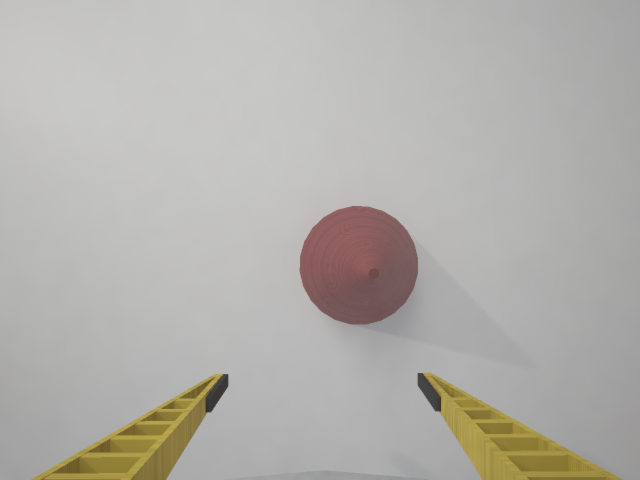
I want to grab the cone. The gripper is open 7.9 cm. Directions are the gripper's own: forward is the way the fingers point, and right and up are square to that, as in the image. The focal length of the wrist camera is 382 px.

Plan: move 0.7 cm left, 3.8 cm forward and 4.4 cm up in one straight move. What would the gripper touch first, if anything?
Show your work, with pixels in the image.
Path of the gripper's tip: (322, 379) to (307, 269)
Height above the table: 6.5 cm to 2.7 cm
After 4.3 cm, a finger hits the cone at (392, 288).
Answer: The cone

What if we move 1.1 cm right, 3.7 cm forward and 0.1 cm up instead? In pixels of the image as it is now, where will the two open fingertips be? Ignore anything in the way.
(267, 352) and (420, 351)

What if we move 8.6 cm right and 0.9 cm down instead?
(433, 401) and (623, 400)
